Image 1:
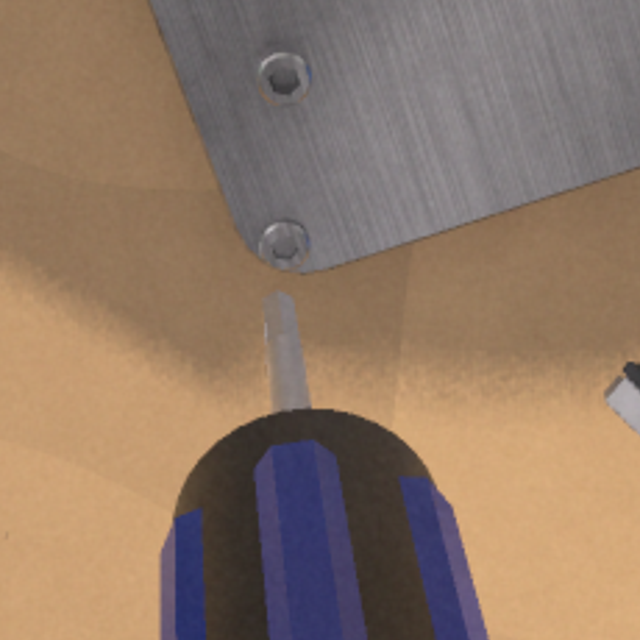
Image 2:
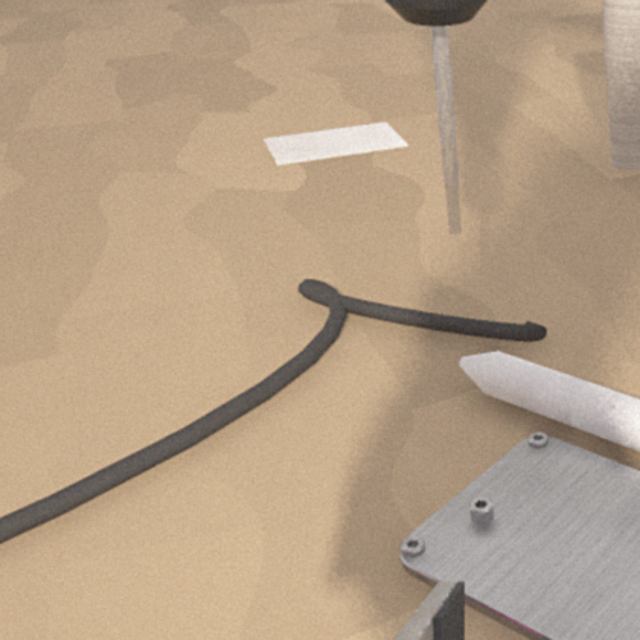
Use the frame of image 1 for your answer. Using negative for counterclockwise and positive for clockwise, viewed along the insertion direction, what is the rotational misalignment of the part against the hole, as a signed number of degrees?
+18°

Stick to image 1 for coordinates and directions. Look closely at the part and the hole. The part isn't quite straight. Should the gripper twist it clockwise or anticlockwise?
anticlockwise

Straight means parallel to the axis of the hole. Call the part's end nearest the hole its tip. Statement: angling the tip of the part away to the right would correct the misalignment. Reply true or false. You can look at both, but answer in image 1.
true

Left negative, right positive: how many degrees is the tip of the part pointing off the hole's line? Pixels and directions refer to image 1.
-3°
